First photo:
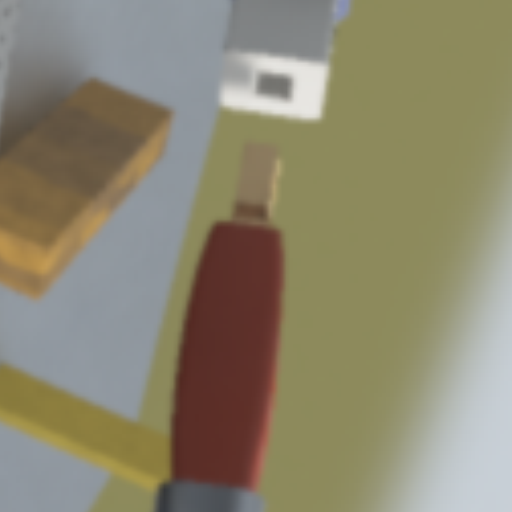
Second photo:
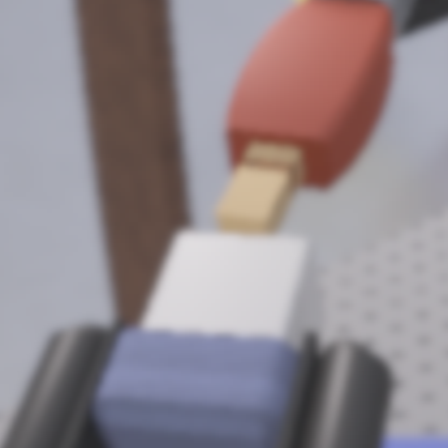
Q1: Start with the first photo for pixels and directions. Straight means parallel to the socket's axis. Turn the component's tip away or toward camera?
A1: toward

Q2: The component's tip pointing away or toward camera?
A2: away

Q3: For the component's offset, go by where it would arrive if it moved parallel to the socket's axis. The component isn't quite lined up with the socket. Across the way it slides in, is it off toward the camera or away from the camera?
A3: away
